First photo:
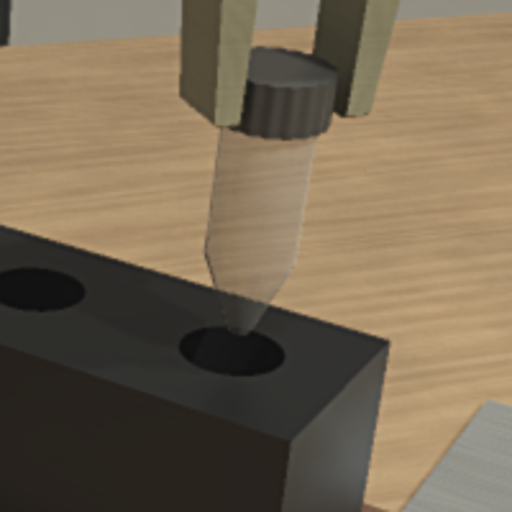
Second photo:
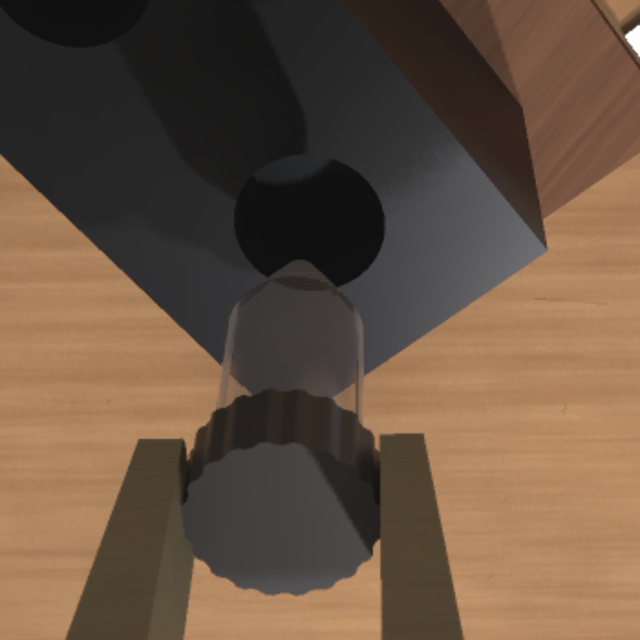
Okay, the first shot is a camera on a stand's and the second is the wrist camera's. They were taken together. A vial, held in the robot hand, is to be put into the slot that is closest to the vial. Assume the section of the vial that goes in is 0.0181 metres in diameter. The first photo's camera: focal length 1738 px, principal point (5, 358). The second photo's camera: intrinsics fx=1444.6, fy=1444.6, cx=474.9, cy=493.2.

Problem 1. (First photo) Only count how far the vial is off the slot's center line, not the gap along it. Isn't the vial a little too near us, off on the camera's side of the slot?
Yes

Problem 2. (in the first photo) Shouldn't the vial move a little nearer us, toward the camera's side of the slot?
No

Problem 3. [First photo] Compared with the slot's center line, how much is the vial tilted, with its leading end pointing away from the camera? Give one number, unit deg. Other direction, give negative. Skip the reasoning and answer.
1

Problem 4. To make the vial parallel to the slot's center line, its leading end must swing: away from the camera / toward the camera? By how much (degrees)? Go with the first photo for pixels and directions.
toward, 1°
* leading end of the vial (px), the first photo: (239, 329)
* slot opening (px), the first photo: (231, 350)
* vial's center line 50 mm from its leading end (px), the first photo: (273, 92)
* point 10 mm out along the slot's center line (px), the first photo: (237, 306)
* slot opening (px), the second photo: (309, 224)
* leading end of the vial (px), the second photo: (300, 273)
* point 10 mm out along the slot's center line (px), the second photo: (306, 258)
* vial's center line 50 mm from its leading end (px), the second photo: (284, 493)
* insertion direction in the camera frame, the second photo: [-0.05, -0.61, 0.79]
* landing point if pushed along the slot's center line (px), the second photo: (303, 249)
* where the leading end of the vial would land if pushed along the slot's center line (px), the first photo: (235, 360)

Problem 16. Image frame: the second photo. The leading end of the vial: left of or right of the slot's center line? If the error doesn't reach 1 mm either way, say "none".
none
